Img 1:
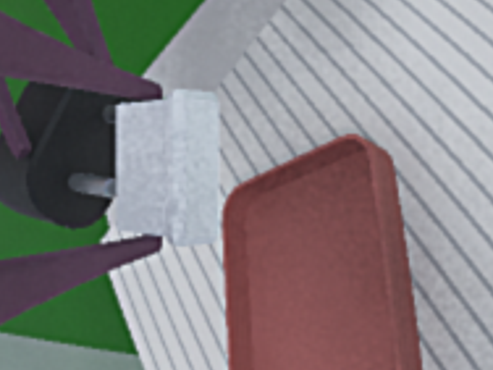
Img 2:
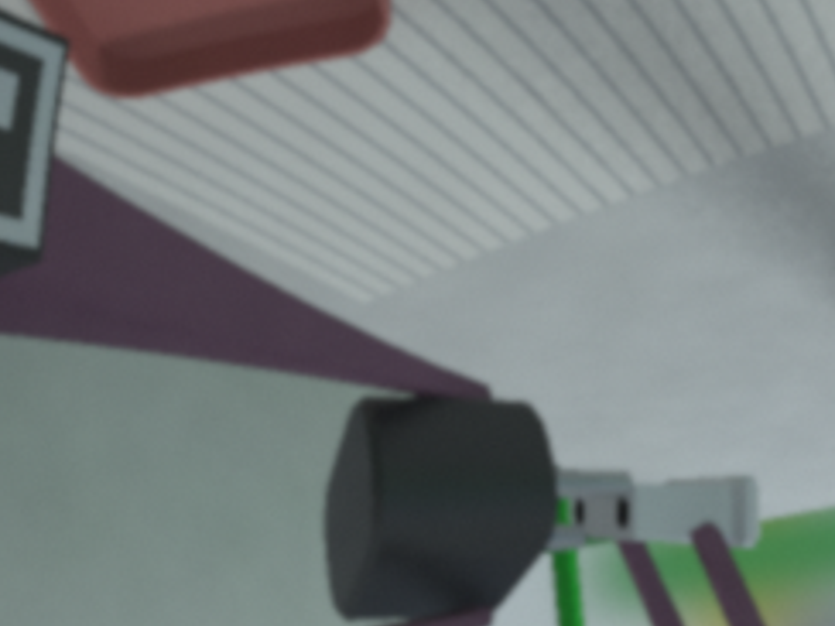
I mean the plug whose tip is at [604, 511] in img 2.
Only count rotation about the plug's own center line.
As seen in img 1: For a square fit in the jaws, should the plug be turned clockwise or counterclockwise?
Counterclockwise

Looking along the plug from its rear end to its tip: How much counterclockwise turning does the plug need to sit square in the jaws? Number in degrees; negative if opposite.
-28

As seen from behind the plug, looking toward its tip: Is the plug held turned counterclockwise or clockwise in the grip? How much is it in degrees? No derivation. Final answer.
Counterclockwise, 28 deg

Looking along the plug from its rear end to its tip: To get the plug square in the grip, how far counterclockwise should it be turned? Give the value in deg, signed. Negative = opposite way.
-28
